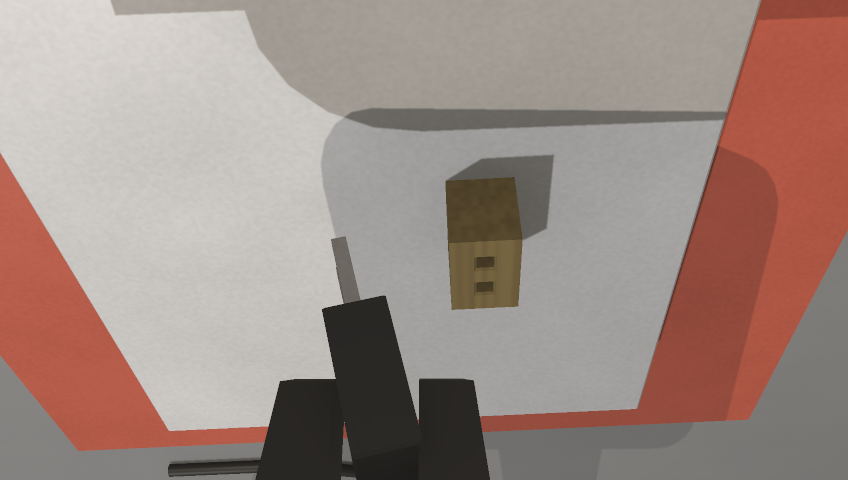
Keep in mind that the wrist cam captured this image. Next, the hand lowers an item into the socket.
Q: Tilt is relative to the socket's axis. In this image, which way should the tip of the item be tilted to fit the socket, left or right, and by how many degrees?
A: Right, 12 degrees
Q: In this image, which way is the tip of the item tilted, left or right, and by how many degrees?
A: Left, 12 degrees
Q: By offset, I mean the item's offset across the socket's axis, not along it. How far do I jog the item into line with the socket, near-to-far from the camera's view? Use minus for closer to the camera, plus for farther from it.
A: +14.8 mm
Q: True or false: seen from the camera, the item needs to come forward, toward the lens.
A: False
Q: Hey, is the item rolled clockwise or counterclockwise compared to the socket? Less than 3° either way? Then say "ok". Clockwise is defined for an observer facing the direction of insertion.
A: ok
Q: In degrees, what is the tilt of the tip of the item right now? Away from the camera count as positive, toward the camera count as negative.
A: -3°
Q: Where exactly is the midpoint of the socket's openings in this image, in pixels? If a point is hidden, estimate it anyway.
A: (485, 276)
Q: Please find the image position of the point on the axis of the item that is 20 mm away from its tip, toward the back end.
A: (380, 430)
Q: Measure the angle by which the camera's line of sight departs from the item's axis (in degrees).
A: 55°
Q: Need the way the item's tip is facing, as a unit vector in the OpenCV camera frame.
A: [-0.24, -0.78, 0.58]
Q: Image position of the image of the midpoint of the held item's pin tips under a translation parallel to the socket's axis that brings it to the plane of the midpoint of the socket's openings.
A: (343, 200)
